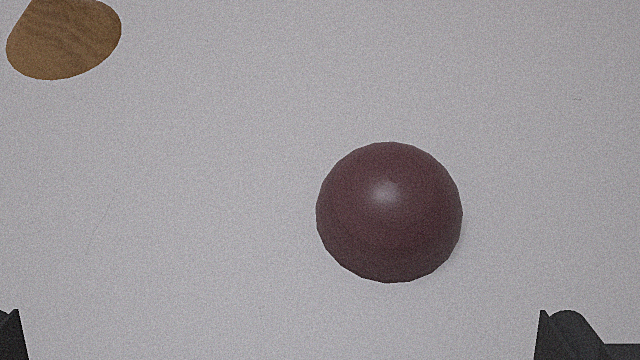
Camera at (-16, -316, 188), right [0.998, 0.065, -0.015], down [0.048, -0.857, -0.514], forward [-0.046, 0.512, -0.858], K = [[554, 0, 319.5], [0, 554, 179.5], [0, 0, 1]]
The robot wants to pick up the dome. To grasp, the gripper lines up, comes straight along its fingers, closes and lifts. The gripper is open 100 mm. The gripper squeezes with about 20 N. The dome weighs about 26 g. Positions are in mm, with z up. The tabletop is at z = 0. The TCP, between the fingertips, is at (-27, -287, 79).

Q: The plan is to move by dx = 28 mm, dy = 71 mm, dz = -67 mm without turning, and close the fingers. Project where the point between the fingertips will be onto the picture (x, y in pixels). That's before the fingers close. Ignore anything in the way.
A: (389, 195)

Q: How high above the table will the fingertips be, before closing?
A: 12 mm

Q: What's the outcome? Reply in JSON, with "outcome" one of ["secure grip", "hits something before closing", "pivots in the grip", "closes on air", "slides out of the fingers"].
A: {"outcome": "secure grip"}

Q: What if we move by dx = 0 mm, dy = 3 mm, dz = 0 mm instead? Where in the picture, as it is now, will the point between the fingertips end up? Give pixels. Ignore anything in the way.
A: (279, 323)

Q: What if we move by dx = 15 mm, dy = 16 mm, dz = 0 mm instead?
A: (356, 263)

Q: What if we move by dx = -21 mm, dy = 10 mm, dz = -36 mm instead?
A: (212, 330)

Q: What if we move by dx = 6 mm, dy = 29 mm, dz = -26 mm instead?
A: (319, 255)

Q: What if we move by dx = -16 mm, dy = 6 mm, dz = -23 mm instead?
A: (220, 334)

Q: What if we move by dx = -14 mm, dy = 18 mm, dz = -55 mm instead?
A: (250, 324)
